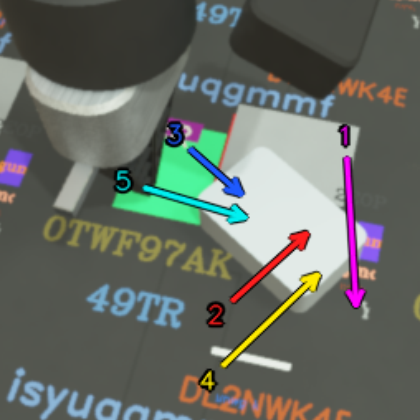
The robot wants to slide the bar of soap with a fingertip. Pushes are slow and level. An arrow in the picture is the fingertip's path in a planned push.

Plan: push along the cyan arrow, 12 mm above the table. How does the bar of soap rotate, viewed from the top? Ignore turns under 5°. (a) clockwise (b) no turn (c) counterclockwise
b
